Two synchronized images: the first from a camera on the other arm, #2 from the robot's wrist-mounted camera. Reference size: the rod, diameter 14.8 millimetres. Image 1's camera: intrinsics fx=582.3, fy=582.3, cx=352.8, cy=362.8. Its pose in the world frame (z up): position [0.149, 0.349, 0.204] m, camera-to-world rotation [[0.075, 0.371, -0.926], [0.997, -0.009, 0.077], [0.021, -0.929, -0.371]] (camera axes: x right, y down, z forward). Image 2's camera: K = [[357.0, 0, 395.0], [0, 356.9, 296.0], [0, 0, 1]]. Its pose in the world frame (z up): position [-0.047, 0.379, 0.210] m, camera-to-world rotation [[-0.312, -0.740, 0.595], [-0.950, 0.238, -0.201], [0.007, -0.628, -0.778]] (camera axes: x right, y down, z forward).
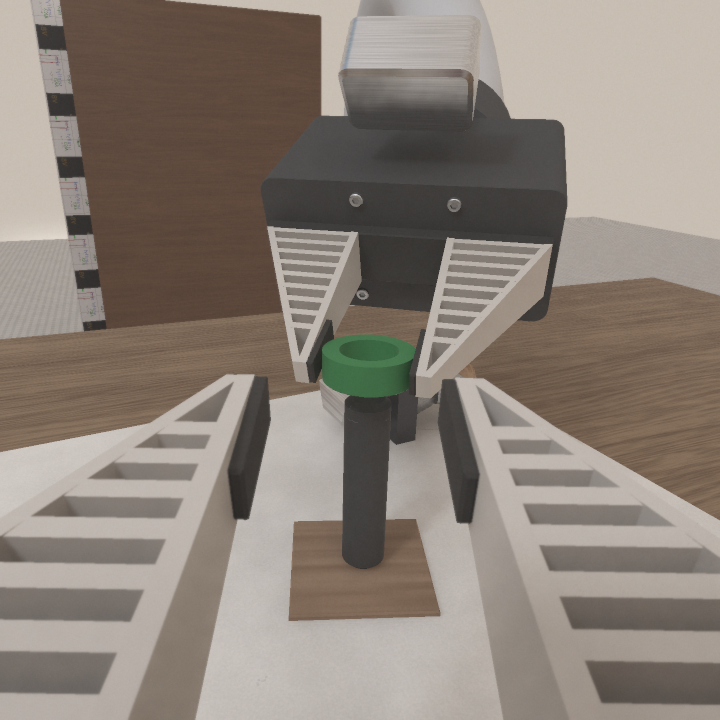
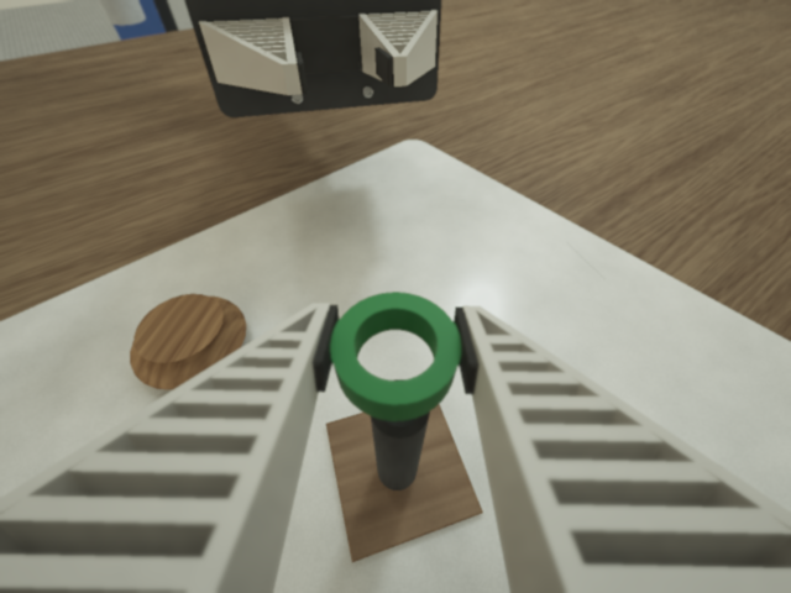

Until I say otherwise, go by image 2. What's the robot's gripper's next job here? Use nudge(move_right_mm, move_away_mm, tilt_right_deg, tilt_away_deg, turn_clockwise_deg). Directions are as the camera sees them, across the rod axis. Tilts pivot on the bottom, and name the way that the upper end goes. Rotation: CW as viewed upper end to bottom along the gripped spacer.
nudge(1.3, -6.2, 0, 0, 0)
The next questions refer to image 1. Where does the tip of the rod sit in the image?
(368, 396)
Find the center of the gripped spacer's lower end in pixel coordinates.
(368, 378)
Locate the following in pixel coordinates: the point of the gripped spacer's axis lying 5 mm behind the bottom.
(368, 362)
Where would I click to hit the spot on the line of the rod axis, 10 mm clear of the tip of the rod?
(369, 367)
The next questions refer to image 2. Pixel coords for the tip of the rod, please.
(400, 403)
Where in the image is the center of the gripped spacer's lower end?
(395, 362)
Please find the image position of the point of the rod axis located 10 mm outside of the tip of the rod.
(400, 385)
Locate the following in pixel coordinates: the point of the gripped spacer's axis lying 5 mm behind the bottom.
(395, 351)
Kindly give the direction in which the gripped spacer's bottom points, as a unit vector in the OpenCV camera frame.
[-0.01, 0.63, 0.78]
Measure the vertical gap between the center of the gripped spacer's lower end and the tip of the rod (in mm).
9.0 mm
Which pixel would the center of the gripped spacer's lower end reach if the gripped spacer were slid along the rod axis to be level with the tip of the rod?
(395, 379)
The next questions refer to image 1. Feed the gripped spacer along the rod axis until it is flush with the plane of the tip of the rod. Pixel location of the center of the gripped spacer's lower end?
(367, 405)
